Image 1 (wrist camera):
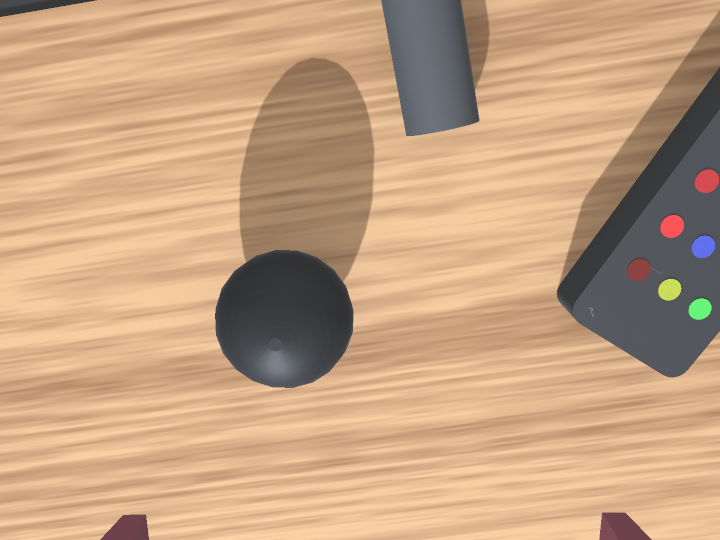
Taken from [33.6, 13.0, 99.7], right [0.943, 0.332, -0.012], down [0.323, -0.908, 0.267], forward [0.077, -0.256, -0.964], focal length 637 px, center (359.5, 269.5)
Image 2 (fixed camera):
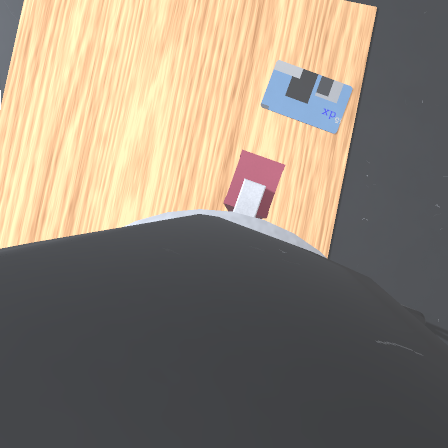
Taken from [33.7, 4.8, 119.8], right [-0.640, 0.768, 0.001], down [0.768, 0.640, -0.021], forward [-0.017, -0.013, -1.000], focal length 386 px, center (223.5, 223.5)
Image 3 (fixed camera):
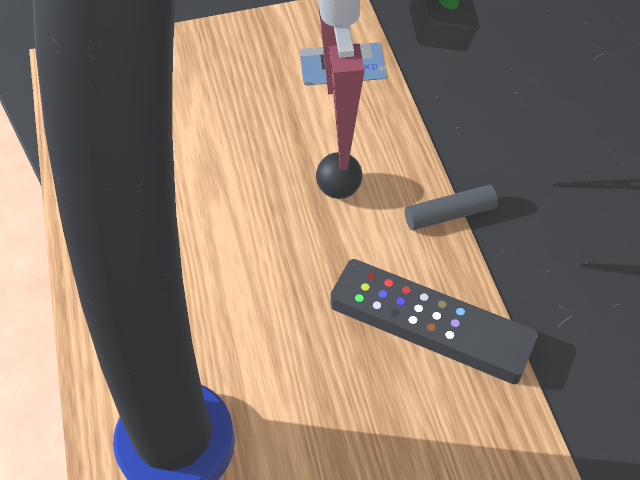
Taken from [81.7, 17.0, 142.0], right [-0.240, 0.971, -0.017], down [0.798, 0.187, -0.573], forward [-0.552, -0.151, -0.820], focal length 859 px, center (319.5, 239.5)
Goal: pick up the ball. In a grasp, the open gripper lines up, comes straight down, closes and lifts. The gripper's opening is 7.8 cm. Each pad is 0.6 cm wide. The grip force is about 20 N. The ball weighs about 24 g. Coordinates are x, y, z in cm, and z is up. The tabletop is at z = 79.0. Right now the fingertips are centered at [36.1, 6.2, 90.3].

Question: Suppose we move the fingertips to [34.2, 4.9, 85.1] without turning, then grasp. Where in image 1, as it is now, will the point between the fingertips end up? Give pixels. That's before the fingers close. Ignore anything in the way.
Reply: [287, 412]

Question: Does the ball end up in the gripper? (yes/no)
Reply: no

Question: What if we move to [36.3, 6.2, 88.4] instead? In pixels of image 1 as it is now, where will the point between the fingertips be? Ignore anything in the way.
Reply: [383, 466]

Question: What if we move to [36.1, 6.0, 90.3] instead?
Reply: [368, 538]
